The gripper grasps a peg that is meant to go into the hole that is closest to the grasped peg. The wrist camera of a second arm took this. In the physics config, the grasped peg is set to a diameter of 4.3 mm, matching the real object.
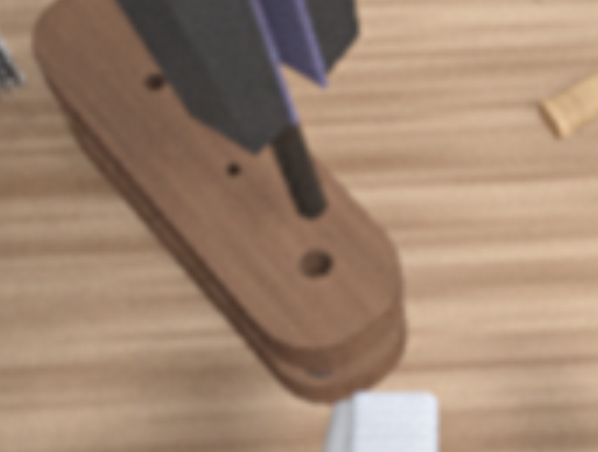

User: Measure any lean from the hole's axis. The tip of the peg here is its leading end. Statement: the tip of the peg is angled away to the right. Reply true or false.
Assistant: true
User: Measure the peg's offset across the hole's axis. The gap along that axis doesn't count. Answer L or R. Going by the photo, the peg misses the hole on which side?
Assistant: R
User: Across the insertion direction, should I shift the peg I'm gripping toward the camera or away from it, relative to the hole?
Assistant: I should shift it away from the camera.
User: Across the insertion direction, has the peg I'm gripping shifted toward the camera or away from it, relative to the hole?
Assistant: It has shifted toward the camera.
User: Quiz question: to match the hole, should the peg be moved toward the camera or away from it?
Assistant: Away from it
